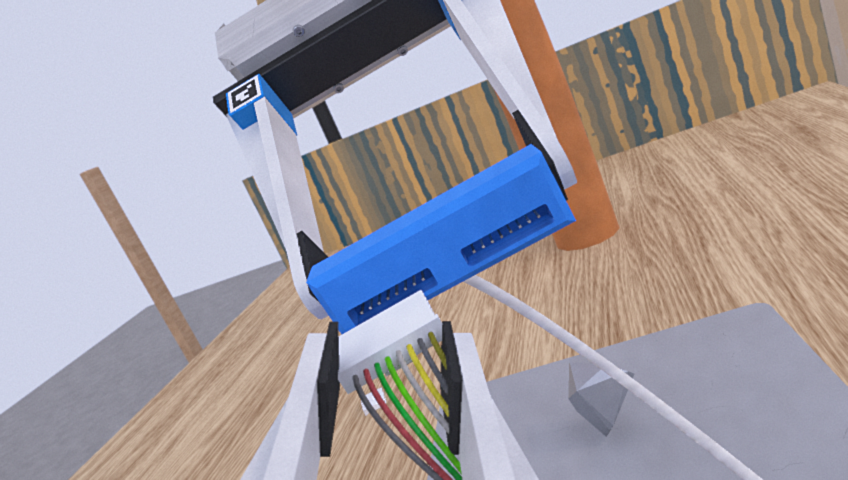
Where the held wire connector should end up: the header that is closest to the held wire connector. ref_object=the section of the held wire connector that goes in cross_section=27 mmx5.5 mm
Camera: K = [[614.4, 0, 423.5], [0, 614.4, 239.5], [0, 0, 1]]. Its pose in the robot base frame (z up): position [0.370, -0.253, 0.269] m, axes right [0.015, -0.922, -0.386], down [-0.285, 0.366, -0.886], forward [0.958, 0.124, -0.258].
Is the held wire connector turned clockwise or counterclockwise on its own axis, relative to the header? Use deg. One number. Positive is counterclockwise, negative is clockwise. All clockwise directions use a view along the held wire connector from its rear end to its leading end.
-1.9
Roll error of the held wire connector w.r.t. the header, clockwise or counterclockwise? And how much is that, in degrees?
Clockwise, 1.9 degrees
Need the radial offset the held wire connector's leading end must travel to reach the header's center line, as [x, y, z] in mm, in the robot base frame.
[0.1, -3.1, 1.2]
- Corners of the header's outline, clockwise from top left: (345, 311), (428, 266), (438, 284), (357, 328)
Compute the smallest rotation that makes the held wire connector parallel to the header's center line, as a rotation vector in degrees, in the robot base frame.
[0, 1, -8]
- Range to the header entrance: 18.1 cm
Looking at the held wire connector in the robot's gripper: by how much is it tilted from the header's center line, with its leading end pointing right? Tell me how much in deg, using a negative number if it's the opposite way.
-7.7
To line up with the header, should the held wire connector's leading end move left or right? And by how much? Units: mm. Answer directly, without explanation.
Right, 2.3 mm
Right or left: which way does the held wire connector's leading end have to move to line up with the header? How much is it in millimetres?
Right, 2.3 mm
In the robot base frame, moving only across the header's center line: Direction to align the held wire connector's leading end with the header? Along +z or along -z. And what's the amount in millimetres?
+z, 1.2 mm
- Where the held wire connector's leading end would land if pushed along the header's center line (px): (384, 305)
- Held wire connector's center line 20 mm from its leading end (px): (392, 352)
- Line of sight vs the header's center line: 23.0 degrees
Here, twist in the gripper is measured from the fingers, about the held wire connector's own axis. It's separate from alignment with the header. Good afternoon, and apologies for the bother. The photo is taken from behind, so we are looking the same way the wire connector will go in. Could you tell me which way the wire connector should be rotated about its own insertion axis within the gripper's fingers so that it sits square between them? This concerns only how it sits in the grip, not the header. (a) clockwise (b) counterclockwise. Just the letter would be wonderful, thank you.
a
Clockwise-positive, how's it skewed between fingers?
-28.9°
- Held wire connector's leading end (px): (383, 321)
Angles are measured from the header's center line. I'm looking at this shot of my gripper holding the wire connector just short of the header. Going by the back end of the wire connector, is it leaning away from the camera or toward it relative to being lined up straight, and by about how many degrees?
Toward the camera, 3.2°
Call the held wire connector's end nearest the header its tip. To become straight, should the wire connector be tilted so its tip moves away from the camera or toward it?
It should be tilted so its tip moves toward the camera.
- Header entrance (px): (392, 298)
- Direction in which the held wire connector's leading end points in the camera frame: [-0.17, -0.25, 0.95]
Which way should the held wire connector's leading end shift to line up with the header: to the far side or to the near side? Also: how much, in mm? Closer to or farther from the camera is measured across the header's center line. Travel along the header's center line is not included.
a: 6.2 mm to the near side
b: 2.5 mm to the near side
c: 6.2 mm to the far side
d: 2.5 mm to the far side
b
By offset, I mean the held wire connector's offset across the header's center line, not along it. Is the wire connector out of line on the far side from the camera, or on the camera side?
On the far side from the camera, 2.5 mm.
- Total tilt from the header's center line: 8.3 degrees
